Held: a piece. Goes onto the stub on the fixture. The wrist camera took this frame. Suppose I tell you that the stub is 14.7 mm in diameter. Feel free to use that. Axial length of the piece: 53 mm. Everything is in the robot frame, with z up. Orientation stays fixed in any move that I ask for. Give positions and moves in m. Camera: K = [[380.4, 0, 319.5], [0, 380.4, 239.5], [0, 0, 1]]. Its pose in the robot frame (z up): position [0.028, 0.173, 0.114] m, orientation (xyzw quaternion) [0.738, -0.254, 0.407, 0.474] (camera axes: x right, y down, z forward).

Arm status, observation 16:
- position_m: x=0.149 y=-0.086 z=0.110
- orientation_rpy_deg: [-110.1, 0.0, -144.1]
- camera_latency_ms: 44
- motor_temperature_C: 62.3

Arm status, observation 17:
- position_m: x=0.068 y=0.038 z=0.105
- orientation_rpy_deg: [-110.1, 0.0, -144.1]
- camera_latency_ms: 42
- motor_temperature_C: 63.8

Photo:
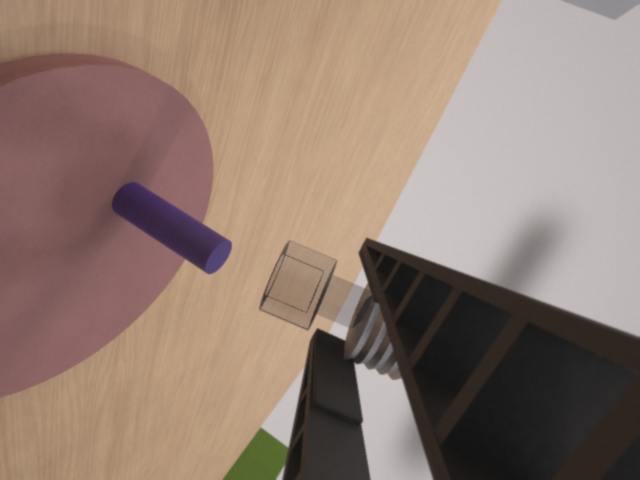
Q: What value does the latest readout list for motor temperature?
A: 63.8 C
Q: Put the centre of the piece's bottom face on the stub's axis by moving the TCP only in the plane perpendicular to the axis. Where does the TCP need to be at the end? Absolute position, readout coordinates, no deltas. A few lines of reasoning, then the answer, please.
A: Now at x=0.068 y=0.038 z=0.105
Move by x=-0.005 y=-0.005 z=0.000
x: 0.068 - 0.005 = 0.063
y: 0.038 - 0.005 = 0.033
z: 0.105 + 0.000 = 0.105
So: x=0.063 y=0.033 z=0.105
